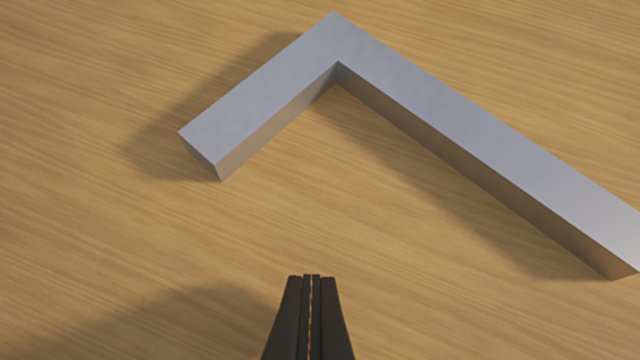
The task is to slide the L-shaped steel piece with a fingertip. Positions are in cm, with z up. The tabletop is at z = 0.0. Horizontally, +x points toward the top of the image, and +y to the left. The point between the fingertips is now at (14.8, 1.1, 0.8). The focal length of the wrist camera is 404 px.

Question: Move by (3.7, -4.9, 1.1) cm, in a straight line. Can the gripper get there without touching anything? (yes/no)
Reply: yes
